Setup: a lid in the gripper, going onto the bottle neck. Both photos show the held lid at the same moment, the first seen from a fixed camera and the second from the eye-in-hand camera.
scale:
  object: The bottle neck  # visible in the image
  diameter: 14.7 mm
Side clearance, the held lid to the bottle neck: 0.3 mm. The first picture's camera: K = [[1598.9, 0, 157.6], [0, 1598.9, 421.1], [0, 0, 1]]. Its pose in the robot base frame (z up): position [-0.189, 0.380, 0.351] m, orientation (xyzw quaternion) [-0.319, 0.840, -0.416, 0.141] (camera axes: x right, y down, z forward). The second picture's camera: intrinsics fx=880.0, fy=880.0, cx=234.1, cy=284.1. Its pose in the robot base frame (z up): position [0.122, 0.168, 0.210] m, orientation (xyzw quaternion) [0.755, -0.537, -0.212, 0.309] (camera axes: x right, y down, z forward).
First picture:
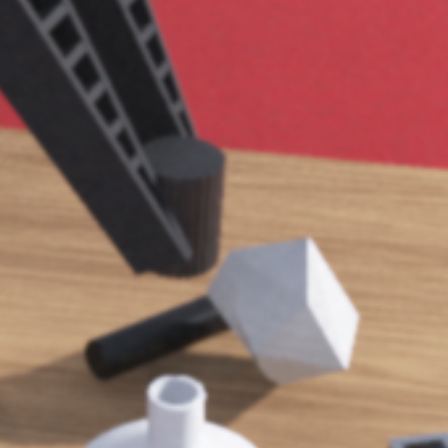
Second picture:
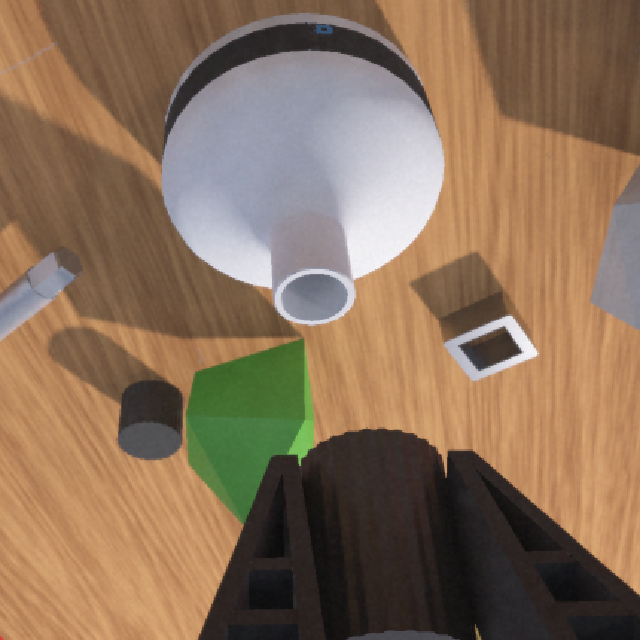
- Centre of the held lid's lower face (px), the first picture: (177, 255)
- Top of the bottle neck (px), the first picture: (176, 392)
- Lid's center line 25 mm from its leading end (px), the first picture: (181, 168)
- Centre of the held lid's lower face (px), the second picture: (369, 471)
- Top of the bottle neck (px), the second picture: (314, 297)
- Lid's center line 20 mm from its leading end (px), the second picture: (386, 603)
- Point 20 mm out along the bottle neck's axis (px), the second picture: (323, 384)
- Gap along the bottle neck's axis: 3.86 cm
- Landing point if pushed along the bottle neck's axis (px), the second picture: (343, 285)
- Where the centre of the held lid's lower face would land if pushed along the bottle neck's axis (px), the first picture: (172, 379)
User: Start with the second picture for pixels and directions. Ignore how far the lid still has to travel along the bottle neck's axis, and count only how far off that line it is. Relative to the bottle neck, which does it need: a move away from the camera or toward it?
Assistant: away
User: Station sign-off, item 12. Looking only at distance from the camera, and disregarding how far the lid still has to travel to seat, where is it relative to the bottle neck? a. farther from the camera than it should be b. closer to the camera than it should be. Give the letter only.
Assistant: b
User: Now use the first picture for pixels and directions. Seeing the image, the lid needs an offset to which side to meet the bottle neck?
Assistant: The right
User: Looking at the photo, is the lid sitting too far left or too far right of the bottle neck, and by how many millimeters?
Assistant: Too far left, 1.2 mm
